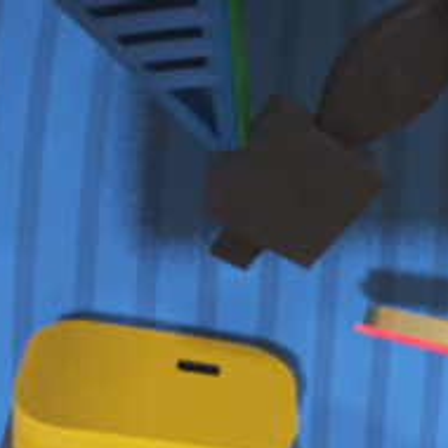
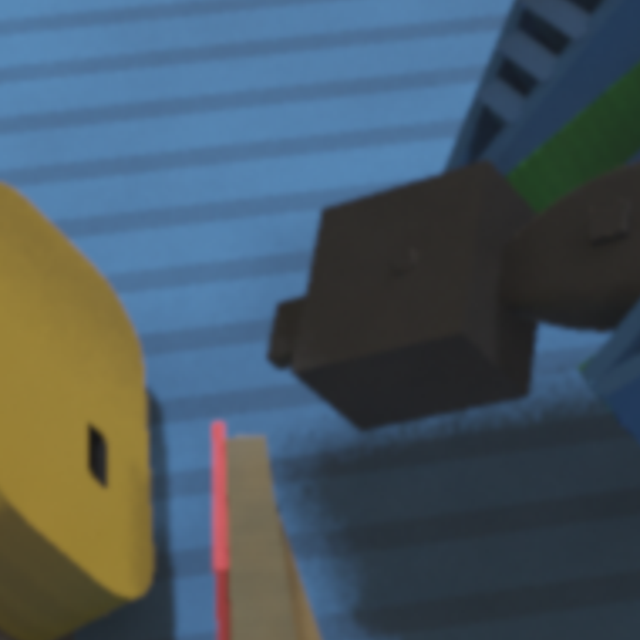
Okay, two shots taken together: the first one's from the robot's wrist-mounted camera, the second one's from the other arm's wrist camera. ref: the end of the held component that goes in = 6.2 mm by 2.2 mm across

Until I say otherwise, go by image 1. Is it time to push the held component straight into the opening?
No. Swing the held component's tail end 21° left, pivoting on its tip. Twist it 7° clockwise, as seen from its tail end. Shift the held component 1.7 mm farther from the camera. Then push it straight in.
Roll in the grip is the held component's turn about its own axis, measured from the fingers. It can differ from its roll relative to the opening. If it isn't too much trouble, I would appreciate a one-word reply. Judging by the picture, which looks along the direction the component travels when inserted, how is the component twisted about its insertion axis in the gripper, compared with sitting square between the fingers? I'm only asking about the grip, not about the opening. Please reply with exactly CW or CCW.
CCW
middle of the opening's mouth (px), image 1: [198, 367]
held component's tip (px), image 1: [227, 259]
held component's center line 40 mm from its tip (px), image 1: [423, 39]
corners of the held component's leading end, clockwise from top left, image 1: [208, 246], [245, 264], [246, 273], [209, 254]
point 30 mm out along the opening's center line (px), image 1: [243, 198]
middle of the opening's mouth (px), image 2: [97, 455]
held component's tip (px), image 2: [277, 336]
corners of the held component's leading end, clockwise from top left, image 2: [276, 300], [291, 312], [279, 373], [264, 361]
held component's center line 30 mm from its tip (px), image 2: [587, 258]
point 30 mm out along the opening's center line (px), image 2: [375, 299]
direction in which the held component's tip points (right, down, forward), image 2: [-0.77, 0.12, 0.63]
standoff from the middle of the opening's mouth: 21.1 mm
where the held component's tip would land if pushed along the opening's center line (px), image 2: [86, 444]
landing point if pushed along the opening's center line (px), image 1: [198, 374]
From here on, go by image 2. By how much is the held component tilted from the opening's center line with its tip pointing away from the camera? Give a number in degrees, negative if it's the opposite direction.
18
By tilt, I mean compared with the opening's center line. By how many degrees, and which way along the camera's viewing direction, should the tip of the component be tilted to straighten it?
18° toward the camera
